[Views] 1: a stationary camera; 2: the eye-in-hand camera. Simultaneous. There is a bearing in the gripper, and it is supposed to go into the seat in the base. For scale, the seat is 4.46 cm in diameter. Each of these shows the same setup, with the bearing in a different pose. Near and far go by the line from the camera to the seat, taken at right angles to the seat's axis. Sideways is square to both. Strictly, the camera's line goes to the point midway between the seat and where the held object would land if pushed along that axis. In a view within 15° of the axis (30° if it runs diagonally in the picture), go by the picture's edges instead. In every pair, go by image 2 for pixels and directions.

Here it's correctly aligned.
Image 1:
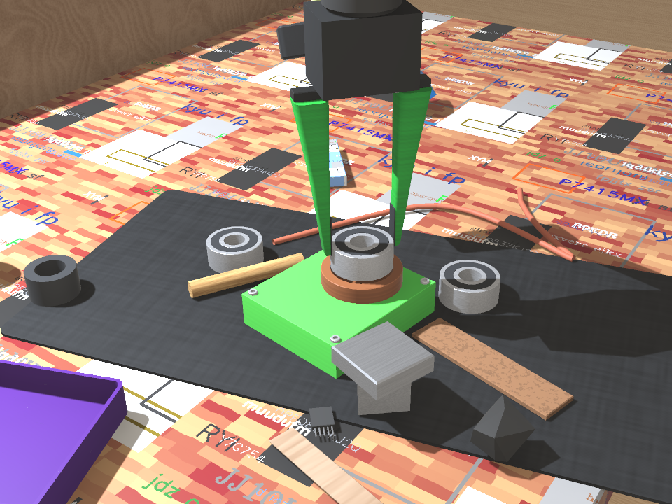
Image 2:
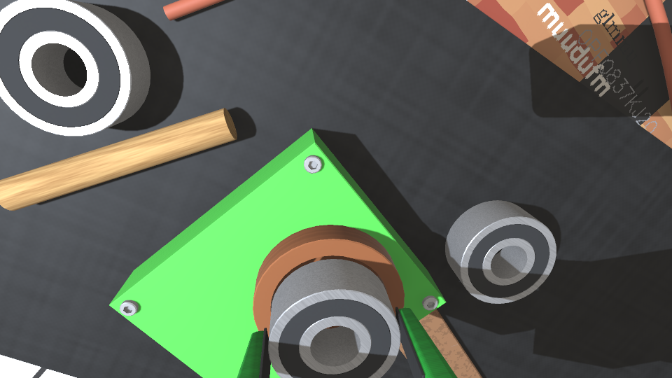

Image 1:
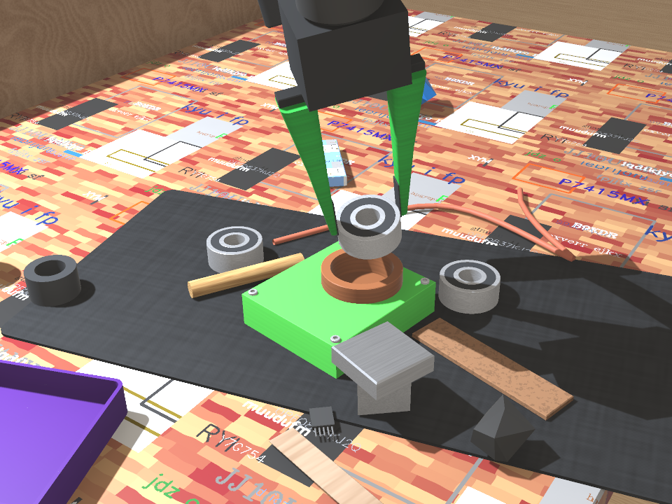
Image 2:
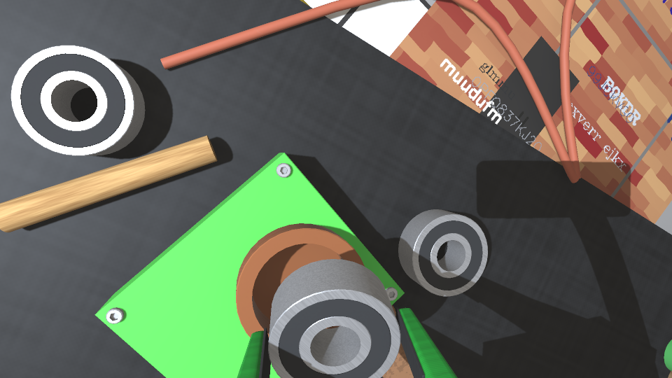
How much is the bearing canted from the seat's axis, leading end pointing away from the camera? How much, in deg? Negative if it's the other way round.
-10.6
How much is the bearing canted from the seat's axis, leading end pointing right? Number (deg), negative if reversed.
13.2

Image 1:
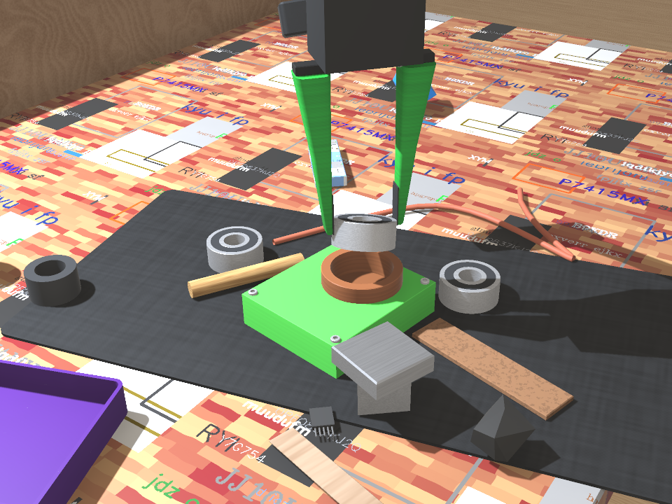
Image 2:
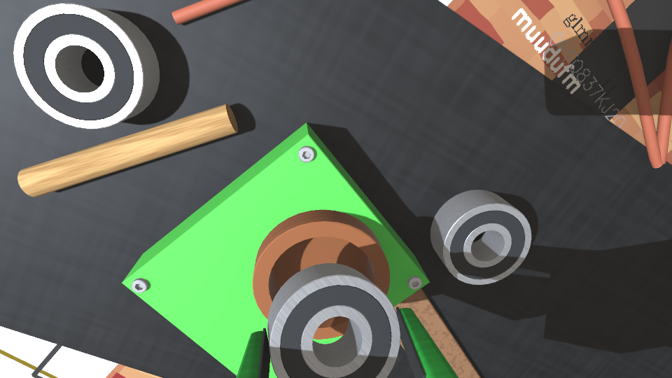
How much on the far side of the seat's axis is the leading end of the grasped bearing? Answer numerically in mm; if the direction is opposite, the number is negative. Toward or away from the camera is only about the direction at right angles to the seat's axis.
3.3
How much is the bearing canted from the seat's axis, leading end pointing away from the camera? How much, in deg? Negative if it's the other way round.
18.2
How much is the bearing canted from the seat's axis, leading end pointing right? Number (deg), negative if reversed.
-8.2

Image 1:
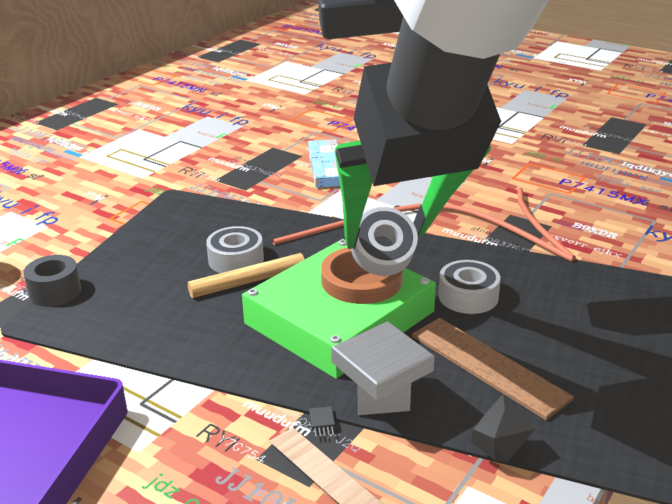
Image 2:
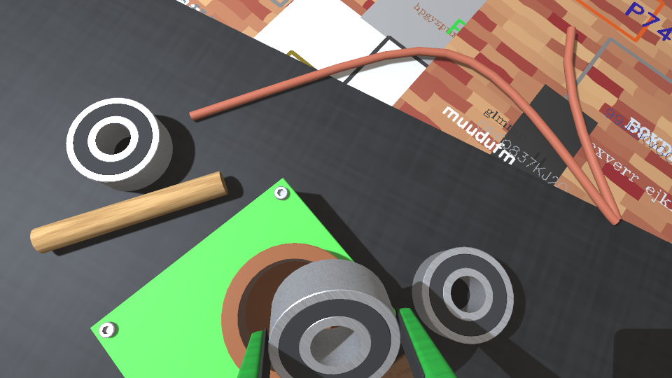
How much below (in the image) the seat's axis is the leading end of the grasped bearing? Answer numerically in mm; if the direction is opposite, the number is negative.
-2.3
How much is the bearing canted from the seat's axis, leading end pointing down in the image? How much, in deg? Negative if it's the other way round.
-34.1
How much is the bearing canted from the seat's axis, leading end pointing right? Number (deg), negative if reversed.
-2.9

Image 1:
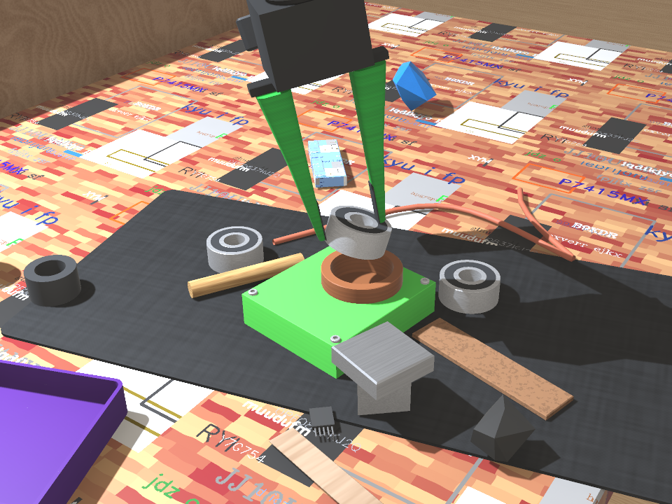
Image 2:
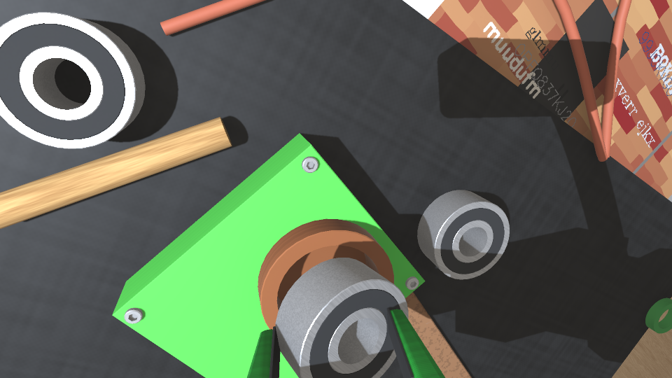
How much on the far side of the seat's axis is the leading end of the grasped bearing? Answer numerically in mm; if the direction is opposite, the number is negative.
-5.1
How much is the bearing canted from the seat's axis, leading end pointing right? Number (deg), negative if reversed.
-16.0

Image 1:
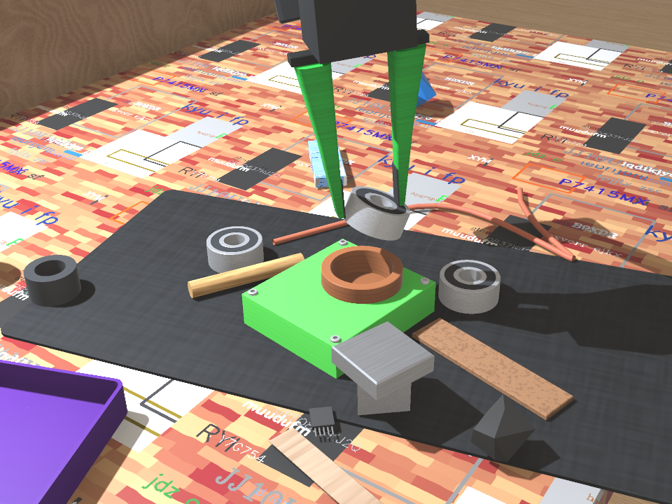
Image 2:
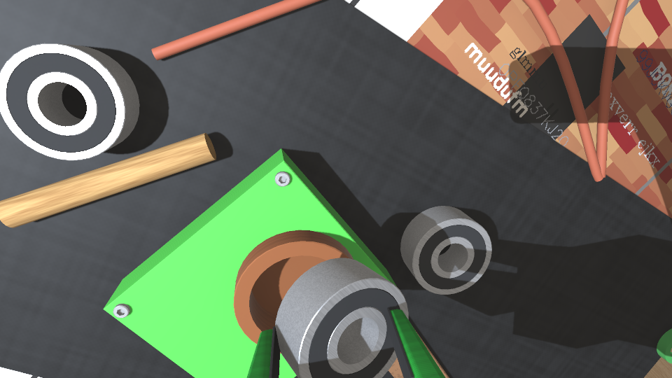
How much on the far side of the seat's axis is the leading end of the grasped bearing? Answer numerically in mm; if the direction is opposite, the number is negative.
-9.8
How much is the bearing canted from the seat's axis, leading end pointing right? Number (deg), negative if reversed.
-21.4
